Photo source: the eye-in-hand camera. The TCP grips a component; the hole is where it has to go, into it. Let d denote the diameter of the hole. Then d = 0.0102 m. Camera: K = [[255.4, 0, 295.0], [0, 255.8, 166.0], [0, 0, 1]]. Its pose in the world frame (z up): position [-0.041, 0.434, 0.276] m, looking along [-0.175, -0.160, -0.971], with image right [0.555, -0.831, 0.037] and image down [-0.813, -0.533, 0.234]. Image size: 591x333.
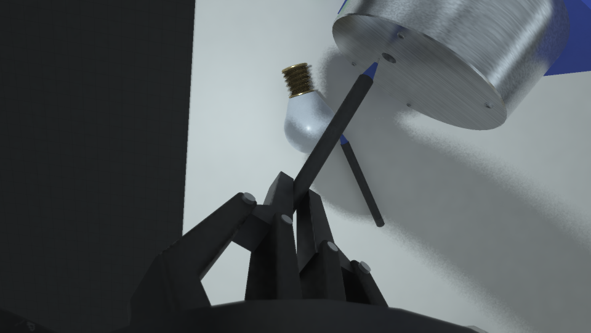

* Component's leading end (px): [379, 58]
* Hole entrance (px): [388, 58]
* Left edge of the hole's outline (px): [381, 53]
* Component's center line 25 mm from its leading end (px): [358, 91]
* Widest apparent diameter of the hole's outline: 17 px
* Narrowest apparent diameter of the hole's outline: 6 px
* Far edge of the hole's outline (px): [387, 60]
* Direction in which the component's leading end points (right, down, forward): [0.53, -0.84, 0.13]
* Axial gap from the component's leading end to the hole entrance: 0.36 cm
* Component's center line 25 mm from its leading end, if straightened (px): [354, 94]
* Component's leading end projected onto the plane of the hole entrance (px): [382, 53]
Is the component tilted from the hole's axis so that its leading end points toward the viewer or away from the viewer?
Away
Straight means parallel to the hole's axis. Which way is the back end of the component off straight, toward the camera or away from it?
Toward the camera, by 17°.
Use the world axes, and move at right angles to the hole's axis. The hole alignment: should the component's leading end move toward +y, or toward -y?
-y
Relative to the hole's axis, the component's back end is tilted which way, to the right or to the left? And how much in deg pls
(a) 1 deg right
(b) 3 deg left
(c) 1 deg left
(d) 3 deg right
d
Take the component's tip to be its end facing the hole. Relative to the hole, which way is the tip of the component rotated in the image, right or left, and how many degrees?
Left, 3 degrees
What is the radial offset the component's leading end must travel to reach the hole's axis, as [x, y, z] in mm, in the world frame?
[0.0, -4.9, 0.0]
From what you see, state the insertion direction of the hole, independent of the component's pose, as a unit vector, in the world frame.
[1.00, 0.00, 0.00]
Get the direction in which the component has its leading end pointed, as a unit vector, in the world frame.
[0.95, -0.01, -0.30]
